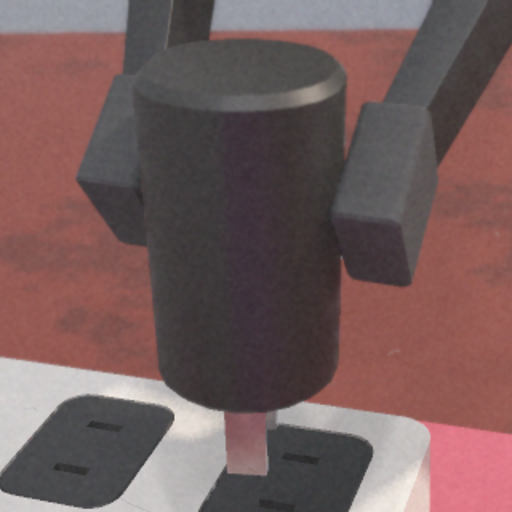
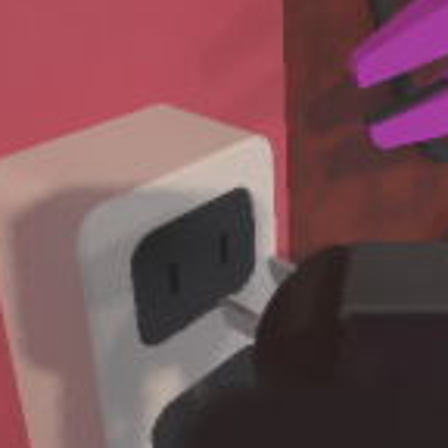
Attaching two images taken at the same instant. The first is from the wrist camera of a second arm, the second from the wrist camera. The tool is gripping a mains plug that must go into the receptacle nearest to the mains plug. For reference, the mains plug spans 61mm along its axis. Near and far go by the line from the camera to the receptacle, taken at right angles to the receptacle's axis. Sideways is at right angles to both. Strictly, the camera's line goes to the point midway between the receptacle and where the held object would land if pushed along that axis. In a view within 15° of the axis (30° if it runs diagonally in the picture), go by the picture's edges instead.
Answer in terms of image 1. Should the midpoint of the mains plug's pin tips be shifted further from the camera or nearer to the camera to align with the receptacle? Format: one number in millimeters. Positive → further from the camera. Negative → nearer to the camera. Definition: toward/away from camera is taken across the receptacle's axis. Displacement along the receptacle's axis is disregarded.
1.7
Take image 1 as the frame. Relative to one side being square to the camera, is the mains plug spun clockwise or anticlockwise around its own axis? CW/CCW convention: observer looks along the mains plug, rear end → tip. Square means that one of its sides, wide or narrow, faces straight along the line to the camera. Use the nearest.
clockwise
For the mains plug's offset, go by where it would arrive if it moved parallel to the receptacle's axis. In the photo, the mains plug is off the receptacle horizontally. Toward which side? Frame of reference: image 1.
The left side
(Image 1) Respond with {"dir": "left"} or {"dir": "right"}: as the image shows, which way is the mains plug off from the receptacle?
{"dir": "left"}
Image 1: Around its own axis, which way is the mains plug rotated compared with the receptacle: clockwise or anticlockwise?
anticlockwise
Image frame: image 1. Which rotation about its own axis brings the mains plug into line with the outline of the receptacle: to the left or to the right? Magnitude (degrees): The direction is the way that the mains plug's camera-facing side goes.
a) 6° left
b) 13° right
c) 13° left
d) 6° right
c
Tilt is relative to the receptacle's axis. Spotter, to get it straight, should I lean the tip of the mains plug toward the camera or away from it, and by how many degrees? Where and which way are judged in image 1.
Away from the camera, 2°
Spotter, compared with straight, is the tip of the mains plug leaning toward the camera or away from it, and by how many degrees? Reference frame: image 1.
Toward the camera, 2°
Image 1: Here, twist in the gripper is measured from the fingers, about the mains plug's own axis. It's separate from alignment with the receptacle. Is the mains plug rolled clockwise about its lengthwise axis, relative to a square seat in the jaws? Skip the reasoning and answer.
no
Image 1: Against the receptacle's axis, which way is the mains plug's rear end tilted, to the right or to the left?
right
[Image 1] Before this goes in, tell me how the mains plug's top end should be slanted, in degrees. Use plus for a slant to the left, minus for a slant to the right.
+4°
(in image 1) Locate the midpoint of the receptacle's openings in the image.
(288, 481)
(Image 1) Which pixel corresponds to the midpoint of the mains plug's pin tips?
(253, 449)
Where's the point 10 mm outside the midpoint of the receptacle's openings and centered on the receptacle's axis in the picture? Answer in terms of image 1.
(283, 435)
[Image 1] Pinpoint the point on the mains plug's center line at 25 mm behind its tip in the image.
(248, 314)
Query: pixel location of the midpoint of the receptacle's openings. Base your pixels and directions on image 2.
(199, 263)
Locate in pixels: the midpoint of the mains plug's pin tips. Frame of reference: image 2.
(248, 288)
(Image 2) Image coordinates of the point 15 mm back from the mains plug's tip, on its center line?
(304, 316)
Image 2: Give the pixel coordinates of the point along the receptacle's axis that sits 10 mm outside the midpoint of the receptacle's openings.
(237, 281)
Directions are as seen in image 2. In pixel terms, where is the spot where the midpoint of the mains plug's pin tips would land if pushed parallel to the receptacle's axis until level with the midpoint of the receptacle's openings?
(215, 273)
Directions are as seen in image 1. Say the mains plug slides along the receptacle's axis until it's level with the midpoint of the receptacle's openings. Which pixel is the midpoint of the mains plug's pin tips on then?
(258, 491)
